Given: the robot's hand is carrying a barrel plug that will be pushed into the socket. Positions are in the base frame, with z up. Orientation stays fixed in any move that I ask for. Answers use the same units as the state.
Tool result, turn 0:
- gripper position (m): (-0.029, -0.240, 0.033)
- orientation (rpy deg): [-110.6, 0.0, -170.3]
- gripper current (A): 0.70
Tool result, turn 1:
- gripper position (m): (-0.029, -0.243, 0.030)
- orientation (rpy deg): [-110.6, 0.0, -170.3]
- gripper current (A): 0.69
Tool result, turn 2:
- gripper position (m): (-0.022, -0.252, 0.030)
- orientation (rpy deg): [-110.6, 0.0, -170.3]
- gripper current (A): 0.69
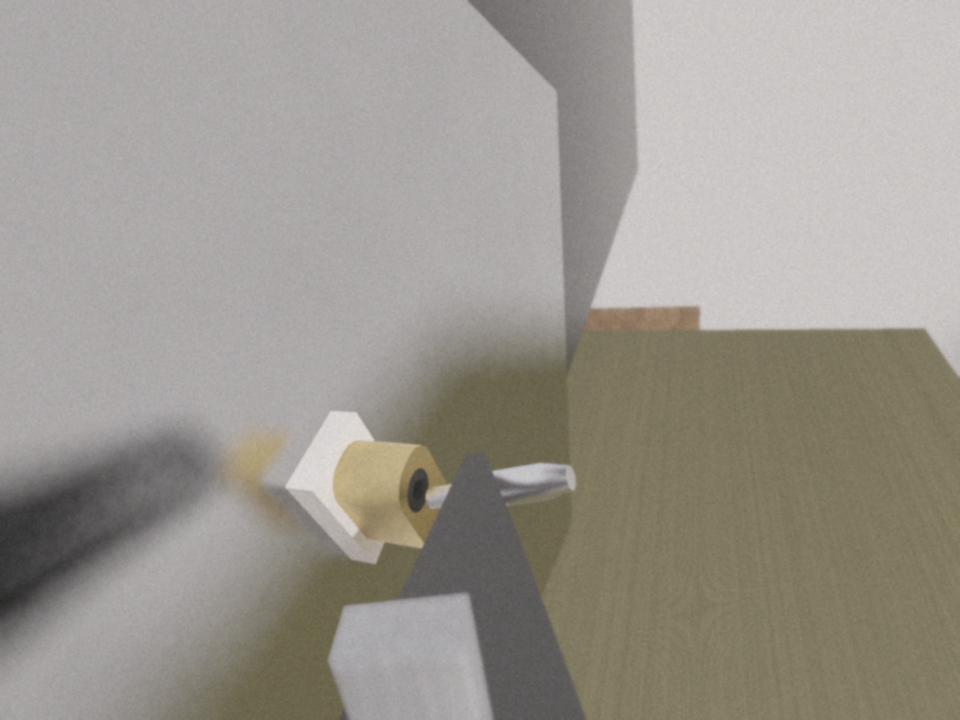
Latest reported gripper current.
0.69 A

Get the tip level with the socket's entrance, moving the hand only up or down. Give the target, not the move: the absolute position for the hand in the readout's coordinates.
(-0.022, -0.252, 0.026)
